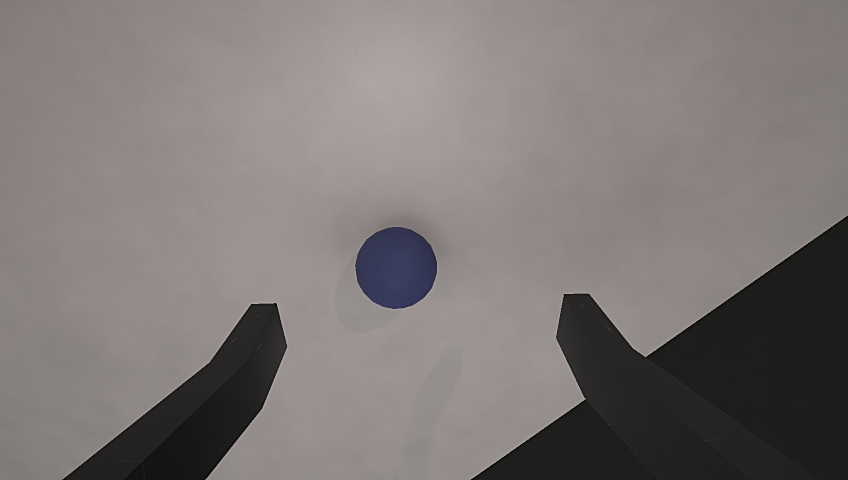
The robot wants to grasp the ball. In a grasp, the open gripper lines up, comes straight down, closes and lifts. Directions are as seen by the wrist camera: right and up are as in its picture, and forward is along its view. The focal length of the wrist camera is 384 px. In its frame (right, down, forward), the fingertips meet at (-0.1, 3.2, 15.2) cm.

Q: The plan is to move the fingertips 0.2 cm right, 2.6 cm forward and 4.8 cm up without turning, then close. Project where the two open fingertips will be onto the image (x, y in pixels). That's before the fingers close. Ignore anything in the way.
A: (308, 209) and (544, 202)

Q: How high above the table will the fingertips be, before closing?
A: 2.3 cm

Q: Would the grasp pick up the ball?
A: No.
